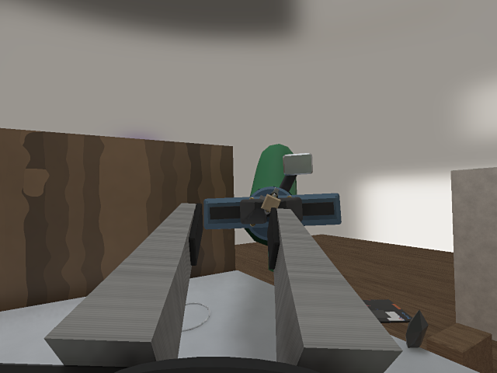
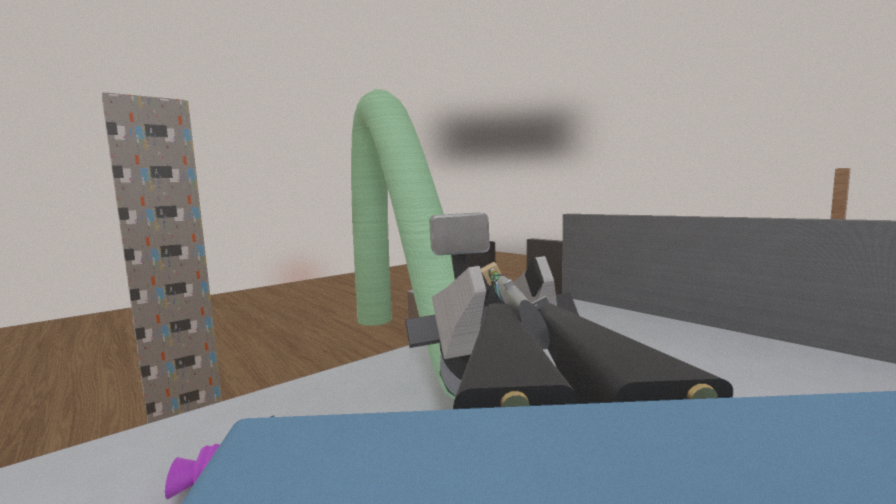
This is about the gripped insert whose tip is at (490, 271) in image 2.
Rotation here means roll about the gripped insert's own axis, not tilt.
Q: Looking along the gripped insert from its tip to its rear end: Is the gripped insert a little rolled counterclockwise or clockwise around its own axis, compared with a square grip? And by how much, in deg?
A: 26.3° clockwise
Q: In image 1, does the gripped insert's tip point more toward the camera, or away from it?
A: Toward
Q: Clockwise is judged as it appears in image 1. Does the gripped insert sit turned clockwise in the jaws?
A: Yes
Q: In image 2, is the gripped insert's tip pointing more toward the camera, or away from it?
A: Away
